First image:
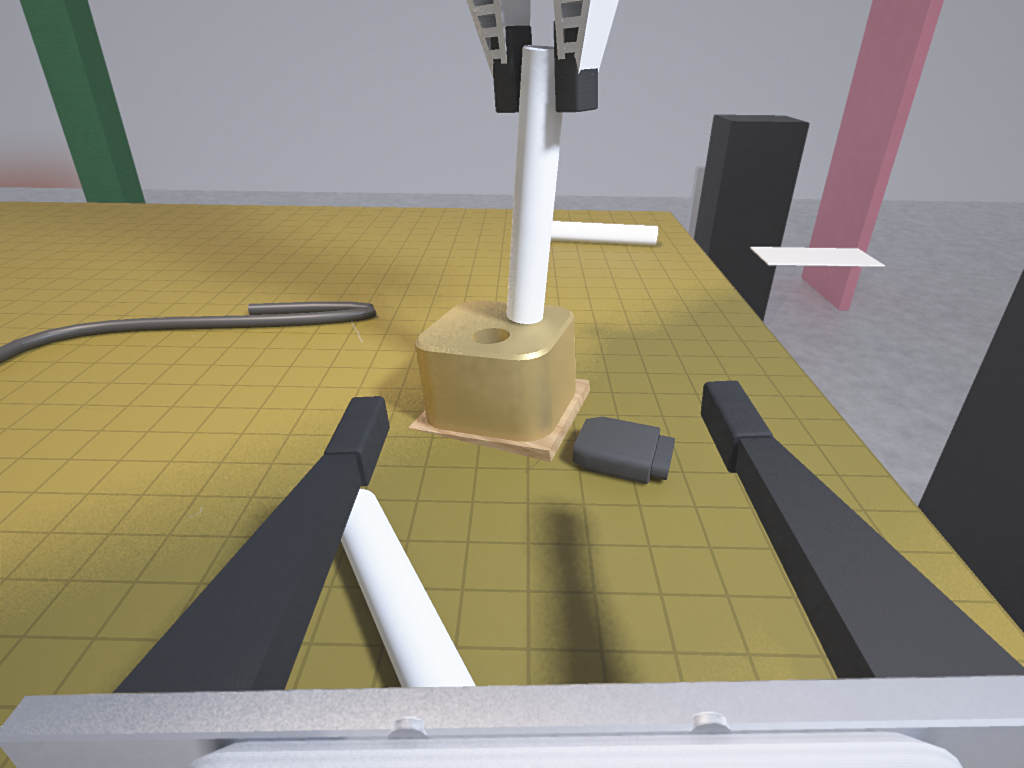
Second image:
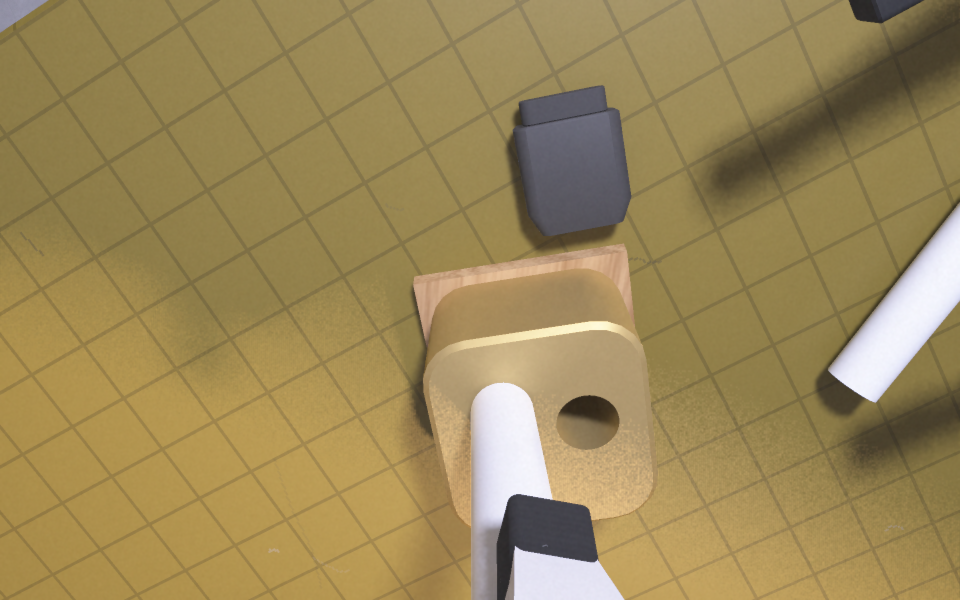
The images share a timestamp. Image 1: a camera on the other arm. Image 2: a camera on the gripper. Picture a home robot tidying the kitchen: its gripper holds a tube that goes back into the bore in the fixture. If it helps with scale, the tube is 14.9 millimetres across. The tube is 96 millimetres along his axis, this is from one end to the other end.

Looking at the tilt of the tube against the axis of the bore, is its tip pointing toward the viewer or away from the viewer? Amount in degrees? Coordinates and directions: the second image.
away, 8.9°

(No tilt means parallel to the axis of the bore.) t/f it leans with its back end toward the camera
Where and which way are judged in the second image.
true

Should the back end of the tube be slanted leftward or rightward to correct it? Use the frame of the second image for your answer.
It should be slanted leftward.

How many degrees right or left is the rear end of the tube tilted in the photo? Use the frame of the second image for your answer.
2.3° right.

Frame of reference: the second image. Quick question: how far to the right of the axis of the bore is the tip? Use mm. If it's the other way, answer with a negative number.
-19.9

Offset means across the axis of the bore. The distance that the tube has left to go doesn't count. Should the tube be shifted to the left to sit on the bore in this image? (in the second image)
No

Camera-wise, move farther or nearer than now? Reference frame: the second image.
Farther

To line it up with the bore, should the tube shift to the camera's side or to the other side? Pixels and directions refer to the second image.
the other side
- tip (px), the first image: (524, 315)
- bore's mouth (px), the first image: (490, 335)
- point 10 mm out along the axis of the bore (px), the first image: (488, 311)
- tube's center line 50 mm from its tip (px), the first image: (534, 192)
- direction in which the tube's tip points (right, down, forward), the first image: [-0.06, 0.83, 0.55]
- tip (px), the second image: (502, 412)
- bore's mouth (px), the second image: (587, 422)
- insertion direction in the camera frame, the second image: [0.01, -0.38, 0.92]
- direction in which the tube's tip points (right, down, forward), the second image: [-0.01, -0.23, 0.97]
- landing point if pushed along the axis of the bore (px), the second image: (502, 409)
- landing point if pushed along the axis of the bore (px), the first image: (524, 318)

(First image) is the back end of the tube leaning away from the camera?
no

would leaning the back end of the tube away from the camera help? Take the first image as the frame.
yes
